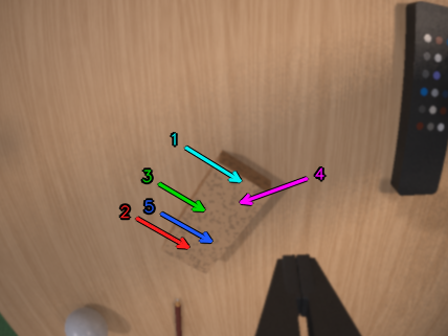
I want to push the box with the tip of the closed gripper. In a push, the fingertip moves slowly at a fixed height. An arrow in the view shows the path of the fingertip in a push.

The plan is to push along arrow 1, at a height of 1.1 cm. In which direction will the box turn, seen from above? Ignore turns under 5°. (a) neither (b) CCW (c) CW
c
